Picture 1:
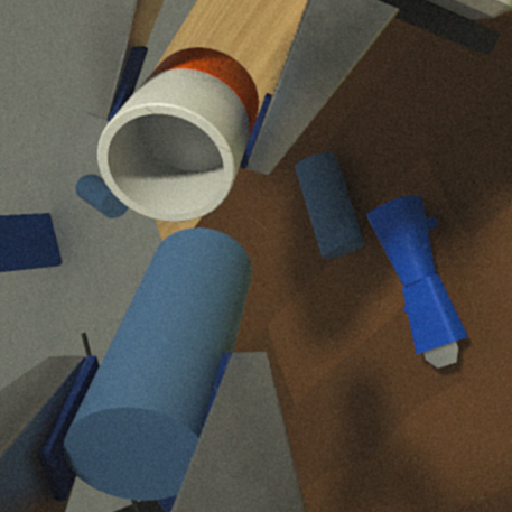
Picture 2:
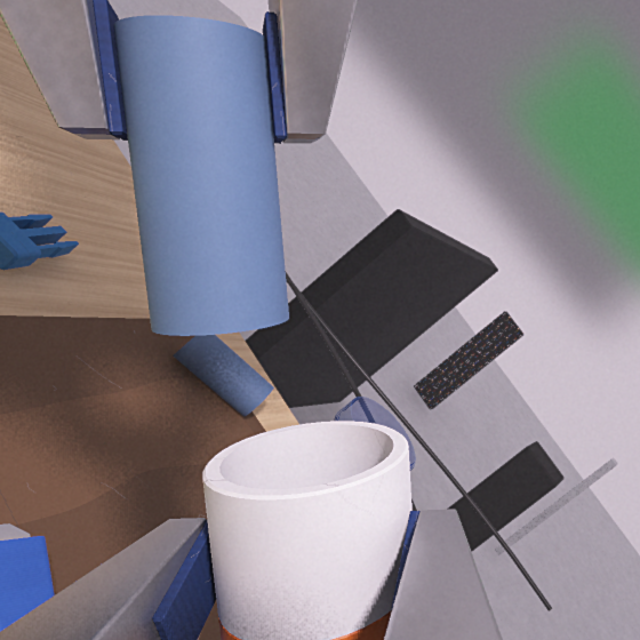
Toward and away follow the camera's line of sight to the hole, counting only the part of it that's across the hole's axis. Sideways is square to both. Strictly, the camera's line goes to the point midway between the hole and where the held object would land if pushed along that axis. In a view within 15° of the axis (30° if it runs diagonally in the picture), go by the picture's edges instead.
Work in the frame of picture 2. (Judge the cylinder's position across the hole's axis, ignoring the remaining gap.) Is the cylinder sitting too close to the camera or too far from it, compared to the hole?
Too far

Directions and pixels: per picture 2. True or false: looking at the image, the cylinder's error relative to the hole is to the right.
False
